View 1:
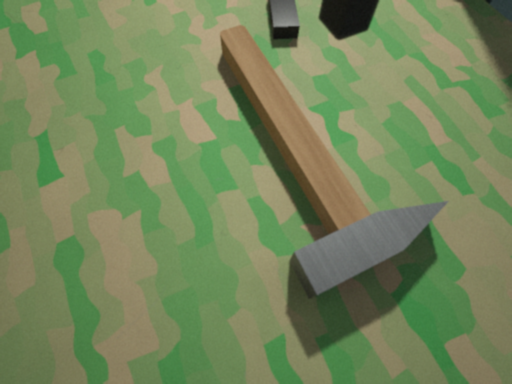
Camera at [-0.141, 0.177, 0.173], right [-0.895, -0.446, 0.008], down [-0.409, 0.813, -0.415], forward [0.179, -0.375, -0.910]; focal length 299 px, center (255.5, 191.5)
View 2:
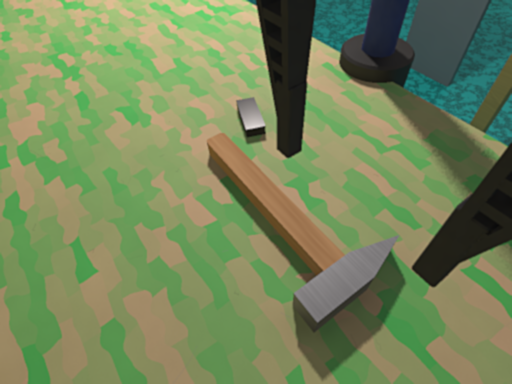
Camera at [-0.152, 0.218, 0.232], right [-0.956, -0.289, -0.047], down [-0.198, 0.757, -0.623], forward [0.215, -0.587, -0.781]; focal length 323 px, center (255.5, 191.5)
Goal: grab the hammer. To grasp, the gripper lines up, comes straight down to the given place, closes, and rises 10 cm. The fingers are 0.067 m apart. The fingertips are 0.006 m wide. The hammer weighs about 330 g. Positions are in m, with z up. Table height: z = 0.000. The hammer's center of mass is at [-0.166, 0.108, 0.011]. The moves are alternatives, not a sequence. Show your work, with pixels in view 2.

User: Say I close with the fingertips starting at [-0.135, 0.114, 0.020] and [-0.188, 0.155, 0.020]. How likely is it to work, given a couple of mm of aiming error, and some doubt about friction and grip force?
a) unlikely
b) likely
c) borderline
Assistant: Open fingertips: [289, 262] and [359, 343]
Their height above the table: 0.020 m
Way in: clear.
The fingers overlap it by 0.003 m from their tips.
Width at the pads: 0.022 m
Once gripped, the pads press on it head-on.
Weight: about 330 g
Center of mass: [332, 270], 0.026 m horizontally from the middle of where it's gripped
The pads can hold that.
Answer: b

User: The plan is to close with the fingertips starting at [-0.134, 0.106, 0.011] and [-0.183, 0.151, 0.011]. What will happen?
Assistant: Open fingertips: [289, 257] and [349, 338]
Their height above the table: 0.011 m
Way in: clear.
The fingers overlap it by 0.012 m from their tips.
Width at the pads: 0.023 m
Once gripped, the pads press on it head-on.
Weight: about 330 g
Center of mass: [332, 270], 0.024 m horizontally from the middle of where it's gripped
The pads can hold that.
Answer: It's held firmly, and lifts cleanly.

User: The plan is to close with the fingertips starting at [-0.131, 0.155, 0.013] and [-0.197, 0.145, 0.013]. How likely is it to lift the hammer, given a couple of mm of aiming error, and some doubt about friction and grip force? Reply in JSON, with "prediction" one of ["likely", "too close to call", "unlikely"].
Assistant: Open fingertips: [268, 320] and [373, 335]
Their height above the table: 0.013 m
Way in: clear.
The fingers overlap it by 0.010 m from their tips.
They meet a corner or a slope.
That's too steep for friction to hold.
Answer: {"prediction": "unlikely"}

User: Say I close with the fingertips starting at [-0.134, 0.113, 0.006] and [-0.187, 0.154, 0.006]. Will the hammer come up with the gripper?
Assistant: Open fingertips: [287, 268] and [353, 346]
Their height above the table: 0.006 m
Way in: clear.
The fingers overlap it by 0.017 m from their tips.
Width at the pads: 0.022 m
Once gripped, the pads press on it head-on.
Weight: about 330 g
Center of mass: [332, 270], 0.026 m horizontally from the middle of where it's gripped
The pads can hold that.
Answer: Yes

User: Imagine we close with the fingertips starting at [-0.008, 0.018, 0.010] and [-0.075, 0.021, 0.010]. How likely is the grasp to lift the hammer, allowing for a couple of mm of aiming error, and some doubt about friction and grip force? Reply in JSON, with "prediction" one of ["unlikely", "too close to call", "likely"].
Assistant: Open fingertips: [186, 150] and [249, 164]
Their height above the table: 0.010 m
Way in: a finger hits the hammer at [248, 163].
Answer: {"prediction": "unlikely"}

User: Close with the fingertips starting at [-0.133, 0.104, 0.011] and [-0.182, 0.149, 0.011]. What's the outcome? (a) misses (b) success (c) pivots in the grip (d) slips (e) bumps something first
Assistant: Open fingertips: [289, 254] and [348, 334]
Their height above the table: 0.011 m
Way in: clear.
The fingers overlap it by 0.012 m from their tips.
Width at the pads: 0.022 m
Once gripped, the pads press on it head-on.
Weight: about 330 g
Center of mass: [332, 270], 0.023 m horizontally from the middle of where it's gripped
The pads can hold that.
Answer: b

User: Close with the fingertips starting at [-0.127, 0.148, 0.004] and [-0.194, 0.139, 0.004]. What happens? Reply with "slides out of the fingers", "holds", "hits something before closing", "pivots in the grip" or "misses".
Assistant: Open fingertips: [266, 313] and [365, 327]
Their height above the table: 0.004 m
Way in: clear.
The fingers overlap it by 0.019 m from their tips.
They meet a corner or a slope.
That's too steep for friction to hold.
Answer: slides out of the fingers
